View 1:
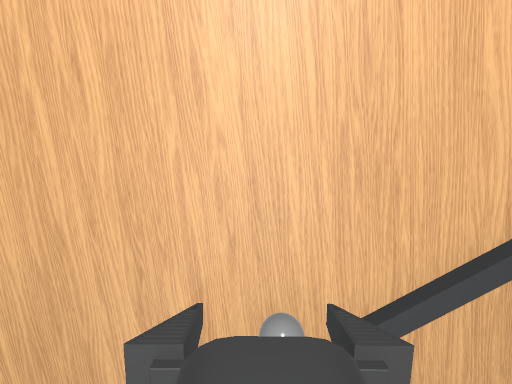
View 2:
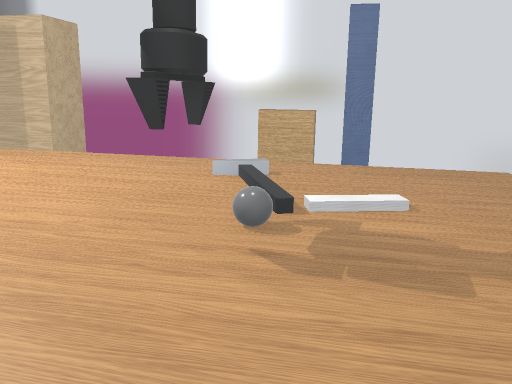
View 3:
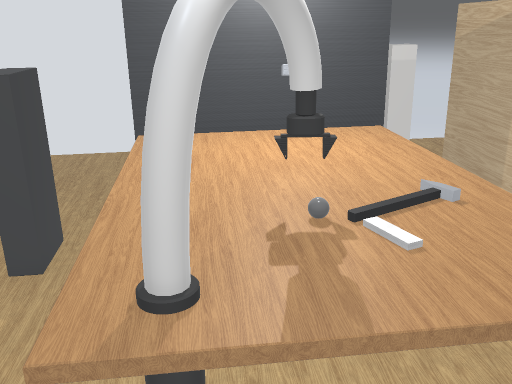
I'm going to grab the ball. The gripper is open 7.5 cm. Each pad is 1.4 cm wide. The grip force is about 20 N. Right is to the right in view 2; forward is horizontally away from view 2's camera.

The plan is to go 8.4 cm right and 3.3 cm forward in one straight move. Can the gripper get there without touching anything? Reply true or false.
true
